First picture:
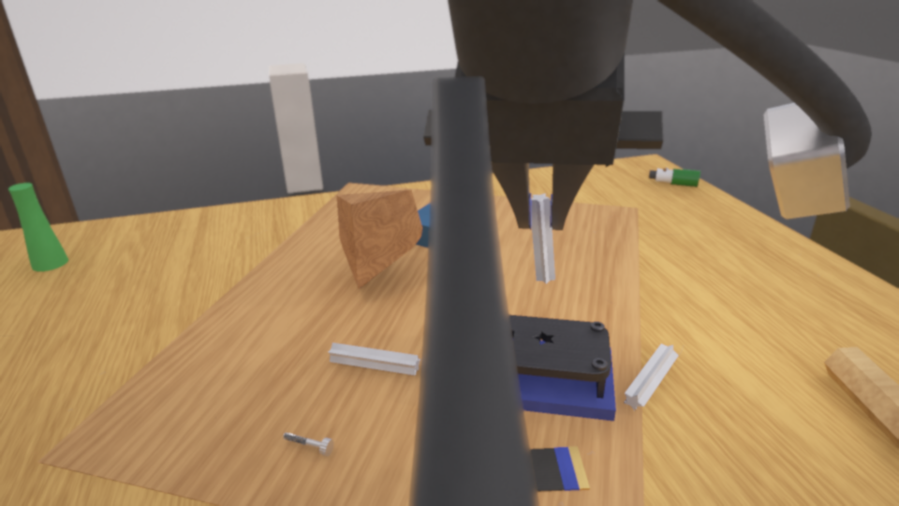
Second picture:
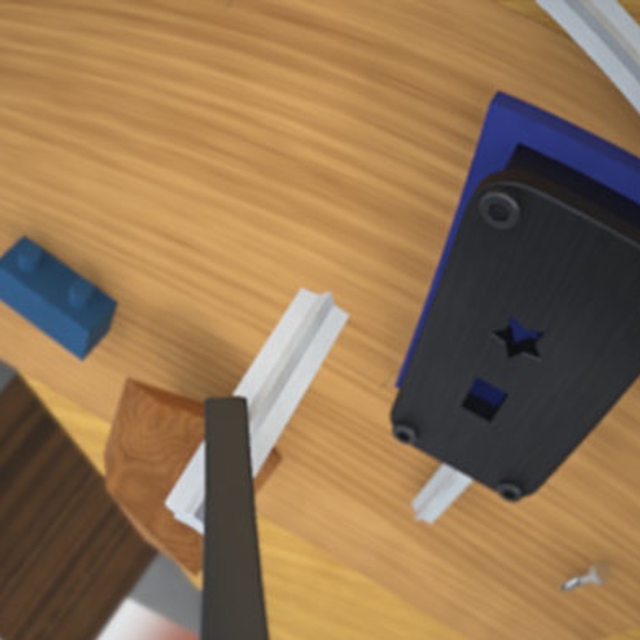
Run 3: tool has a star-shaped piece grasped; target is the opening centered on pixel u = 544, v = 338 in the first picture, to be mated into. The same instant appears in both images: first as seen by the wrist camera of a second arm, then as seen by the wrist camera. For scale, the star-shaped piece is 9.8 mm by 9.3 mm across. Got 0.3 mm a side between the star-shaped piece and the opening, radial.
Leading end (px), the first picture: (545, 278)
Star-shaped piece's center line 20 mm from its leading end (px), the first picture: (543, 245)
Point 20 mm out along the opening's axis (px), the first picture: (547, 302)
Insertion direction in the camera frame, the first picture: [0.02, 0.88, 0.48]
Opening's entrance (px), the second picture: (518, 340)
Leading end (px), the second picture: (323, 305)
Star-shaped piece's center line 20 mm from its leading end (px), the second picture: (271, 389)
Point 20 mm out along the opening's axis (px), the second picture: (487, 417)
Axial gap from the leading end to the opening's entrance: 12 mm
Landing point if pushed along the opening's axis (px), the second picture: (351, 266)
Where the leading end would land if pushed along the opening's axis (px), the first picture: (544, 299)

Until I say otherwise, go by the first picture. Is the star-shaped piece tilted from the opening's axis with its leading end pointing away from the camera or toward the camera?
Away

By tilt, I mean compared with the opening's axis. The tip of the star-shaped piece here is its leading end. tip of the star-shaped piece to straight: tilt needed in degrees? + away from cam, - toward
-2°

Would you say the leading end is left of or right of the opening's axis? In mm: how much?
Left, 1 mm

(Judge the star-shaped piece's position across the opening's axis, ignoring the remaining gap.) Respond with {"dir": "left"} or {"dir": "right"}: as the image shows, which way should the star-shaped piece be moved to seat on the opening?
{"dir": "right"}

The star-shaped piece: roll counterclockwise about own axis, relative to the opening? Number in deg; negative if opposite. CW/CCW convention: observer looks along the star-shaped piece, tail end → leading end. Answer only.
+24

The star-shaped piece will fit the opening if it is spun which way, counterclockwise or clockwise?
clockwise

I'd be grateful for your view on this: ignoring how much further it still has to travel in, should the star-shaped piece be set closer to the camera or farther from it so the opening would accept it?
closer

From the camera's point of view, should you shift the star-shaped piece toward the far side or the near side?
The near side

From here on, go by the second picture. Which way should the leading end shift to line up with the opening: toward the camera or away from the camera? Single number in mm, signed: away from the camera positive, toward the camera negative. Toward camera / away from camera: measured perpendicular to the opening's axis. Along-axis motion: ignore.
-5

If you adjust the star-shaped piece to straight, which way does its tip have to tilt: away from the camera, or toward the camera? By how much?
Away from the camera, 7 degrees

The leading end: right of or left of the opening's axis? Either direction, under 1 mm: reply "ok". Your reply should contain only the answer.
Left

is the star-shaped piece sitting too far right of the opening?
no
